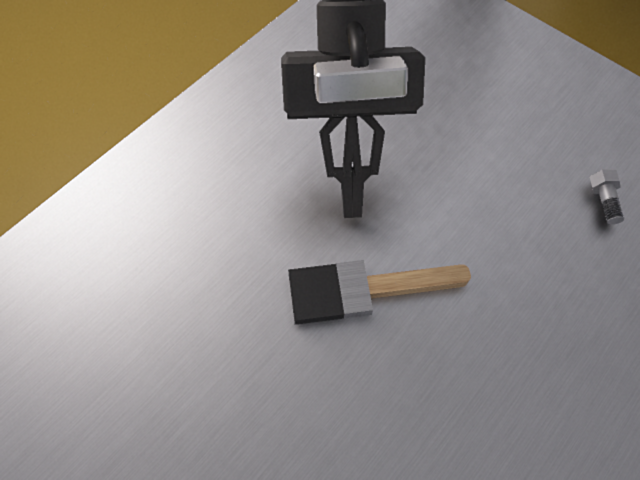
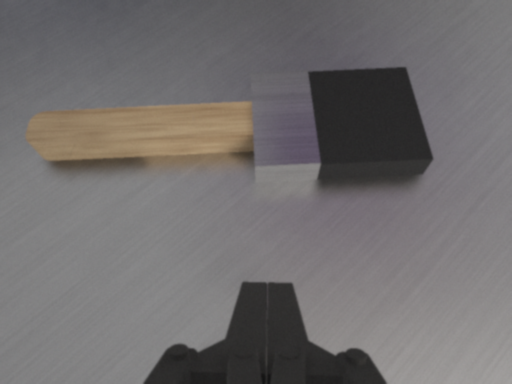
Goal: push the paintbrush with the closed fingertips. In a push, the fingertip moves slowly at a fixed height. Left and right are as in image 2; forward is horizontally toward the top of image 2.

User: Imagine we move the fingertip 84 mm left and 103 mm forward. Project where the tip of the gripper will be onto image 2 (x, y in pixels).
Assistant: [85, 76]

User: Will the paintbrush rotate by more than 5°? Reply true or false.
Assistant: true

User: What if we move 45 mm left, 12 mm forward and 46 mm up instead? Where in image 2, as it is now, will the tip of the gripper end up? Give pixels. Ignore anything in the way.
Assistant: [92, 205]
